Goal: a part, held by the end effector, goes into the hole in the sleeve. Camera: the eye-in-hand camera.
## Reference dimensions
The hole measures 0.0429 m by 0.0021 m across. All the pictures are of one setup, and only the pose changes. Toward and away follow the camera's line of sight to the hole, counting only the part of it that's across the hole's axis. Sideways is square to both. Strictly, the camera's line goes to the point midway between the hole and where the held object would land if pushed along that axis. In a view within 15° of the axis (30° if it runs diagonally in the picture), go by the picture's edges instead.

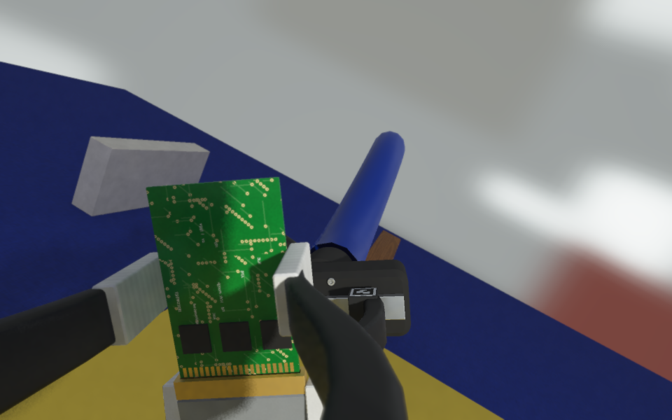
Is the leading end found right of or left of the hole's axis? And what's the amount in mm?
0 mm
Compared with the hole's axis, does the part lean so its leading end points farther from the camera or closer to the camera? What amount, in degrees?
0 degrees
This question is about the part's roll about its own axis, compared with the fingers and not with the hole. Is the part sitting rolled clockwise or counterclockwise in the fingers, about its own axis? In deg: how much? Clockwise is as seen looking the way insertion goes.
0 degrees
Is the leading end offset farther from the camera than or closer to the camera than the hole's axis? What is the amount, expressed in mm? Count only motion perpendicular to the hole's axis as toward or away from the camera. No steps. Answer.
0 mm
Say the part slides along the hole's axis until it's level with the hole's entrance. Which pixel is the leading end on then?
(240, 374)

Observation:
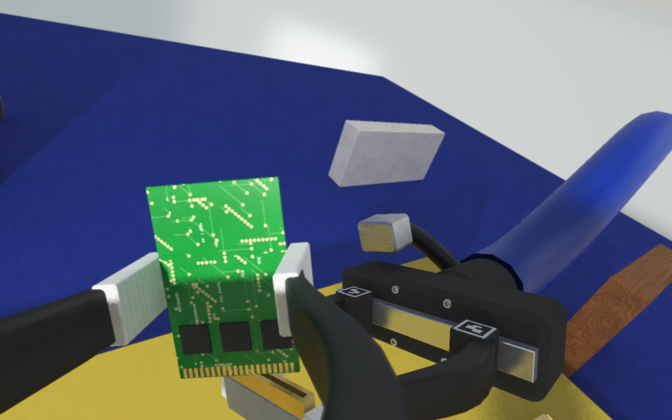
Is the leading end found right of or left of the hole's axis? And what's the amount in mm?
Left, 8 mm
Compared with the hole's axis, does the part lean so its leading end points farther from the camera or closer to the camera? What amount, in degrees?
Closer, 1 degree
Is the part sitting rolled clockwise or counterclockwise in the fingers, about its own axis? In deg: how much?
0 degrees
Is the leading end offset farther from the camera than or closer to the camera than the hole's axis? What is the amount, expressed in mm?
Closer, 2 mm
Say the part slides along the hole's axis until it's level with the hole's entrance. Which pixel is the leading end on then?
(241, 381)

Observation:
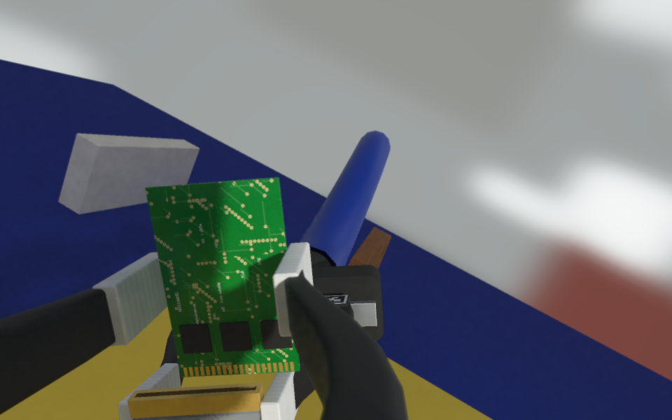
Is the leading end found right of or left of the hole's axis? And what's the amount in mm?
Right, 16 mm
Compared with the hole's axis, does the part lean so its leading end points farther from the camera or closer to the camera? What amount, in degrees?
0 degrees
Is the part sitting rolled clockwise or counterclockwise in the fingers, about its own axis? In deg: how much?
0 degrees
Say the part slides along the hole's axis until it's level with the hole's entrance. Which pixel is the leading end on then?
(242, 383)

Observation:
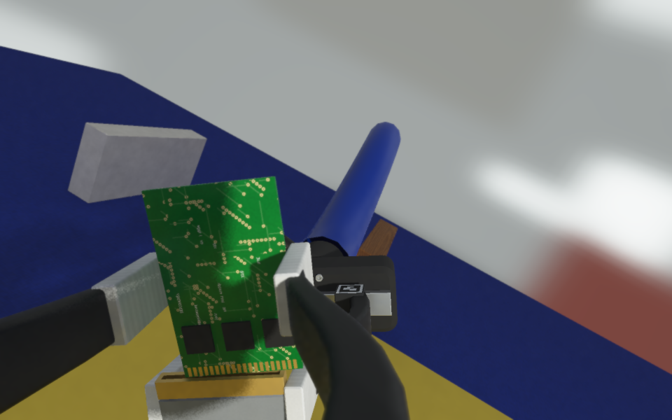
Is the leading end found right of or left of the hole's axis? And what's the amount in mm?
Right, 8 mm
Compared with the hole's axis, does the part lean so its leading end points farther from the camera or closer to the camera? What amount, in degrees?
Closer, 1 degree
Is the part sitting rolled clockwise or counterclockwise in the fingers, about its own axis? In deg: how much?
0 degrees
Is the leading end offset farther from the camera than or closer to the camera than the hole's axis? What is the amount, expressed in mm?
Closer, 4 mm
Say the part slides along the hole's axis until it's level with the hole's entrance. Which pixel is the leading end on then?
(244, 374)

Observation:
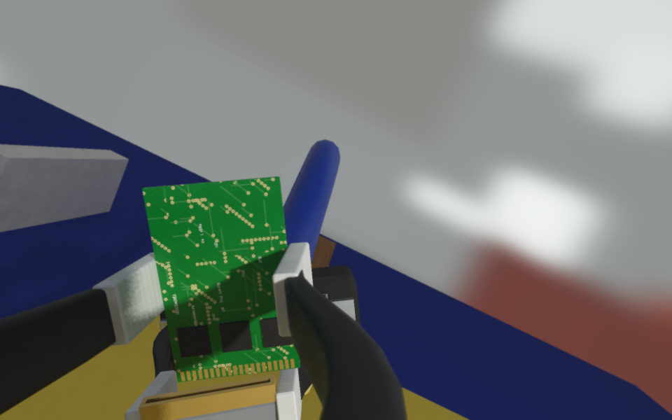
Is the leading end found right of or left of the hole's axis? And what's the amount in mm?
Right, 11 mm
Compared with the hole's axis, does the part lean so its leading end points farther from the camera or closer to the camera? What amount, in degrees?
0 degrees
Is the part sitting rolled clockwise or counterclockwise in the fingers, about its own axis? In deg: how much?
Counterclockwise, 6 degrees
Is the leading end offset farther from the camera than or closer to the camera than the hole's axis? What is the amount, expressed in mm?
Closer, 4 mm
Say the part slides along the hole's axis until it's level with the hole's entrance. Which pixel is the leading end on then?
(242, 388)

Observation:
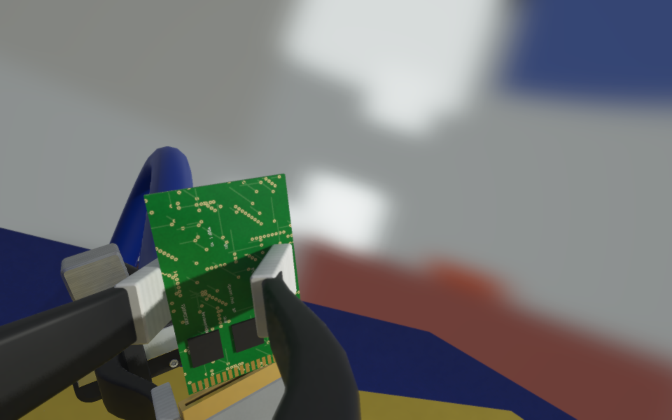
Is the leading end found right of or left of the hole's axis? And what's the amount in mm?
Right, 2 mm
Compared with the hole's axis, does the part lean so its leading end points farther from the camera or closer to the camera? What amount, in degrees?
Farther, 2 degrees
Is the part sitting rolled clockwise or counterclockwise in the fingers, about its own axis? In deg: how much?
Counterclockwise, 28 degrees
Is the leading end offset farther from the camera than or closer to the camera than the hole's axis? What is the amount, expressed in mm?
Closer, 1 mm
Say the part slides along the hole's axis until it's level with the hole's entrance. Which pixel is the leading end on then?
(251, 372)

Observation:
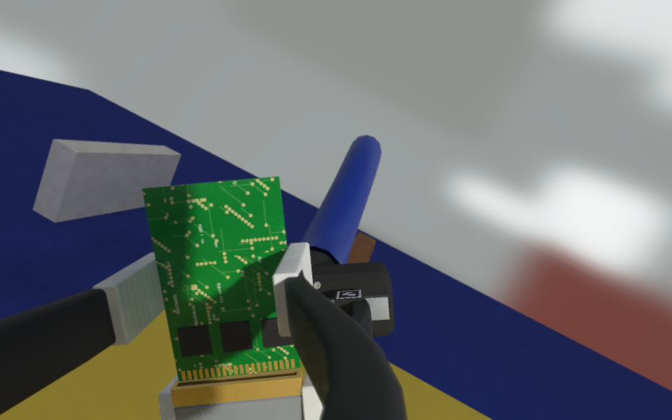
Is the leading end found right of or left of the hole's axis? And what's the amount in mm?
Right, 1 mm
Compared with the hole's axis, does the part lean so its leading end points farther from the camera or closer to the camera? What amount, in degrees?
0 degrees
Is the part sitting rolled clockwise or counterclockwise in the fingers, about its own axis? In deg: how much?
Counterclockwise, 6 degrees
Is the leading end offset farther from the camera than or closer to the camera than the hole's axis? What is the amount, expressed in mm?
Closer, 3 mm
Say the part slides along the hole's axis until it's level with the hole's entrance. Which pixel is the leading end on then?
(241, 382)

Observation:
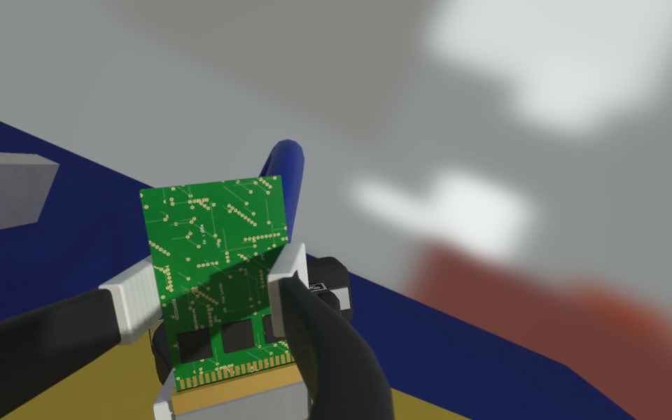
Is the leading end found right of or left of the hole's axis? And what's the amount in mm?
0 mm
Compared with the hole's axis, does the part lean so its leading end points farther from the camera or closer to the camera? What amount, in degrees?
0 degrees
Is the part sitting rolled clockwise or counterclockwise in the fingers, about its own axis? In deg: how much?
Counterclockwise, 19 degrees
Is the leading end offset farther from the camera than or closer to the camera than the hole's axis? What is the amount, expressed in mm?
0 mm
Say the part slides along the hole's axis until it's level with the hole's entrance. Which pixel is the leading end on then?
(241, 374)
